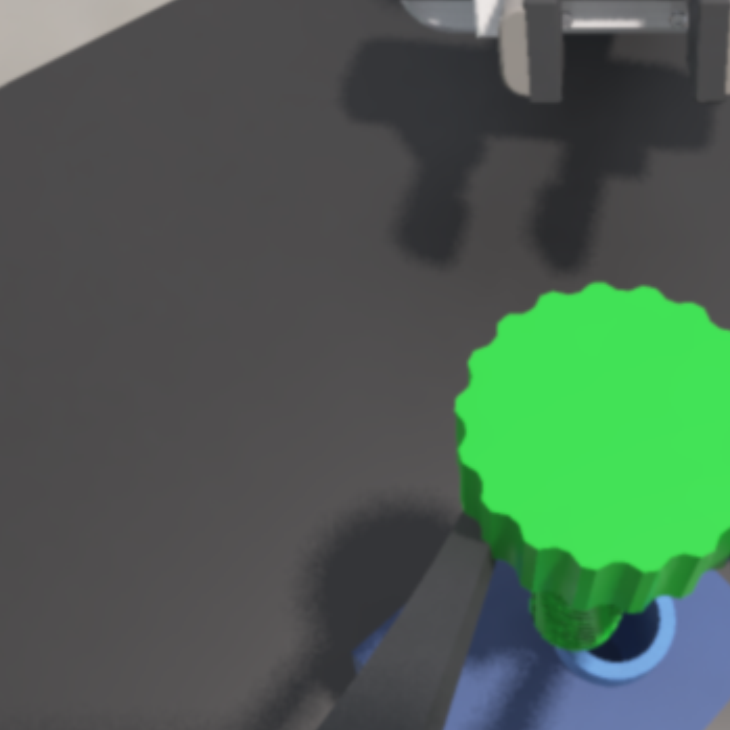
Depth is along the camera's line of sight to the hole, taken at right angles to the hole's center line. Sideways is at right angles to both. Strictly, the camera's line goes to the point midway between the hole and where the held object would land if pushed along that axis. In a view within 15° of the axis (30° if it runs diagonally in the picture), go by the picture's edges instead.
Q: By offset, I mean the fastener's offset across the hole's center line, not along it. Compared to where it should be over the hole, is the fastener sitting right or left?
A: left
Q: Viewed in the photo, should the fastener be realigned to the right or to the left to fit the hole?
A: Right
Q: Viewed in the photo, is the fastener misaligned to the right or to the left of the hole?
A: Left
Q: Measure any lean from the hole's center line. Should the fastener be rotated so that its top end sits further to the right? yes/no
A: yes
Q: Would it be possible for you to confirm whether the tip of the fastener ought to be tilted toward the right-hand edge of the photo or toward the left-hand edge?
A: It ought to be tilted toward the left-hand edge.
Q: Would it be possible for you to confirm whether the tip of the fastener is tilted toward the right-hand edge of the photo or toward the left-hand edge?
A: It is tilted toward the right-hand edge.
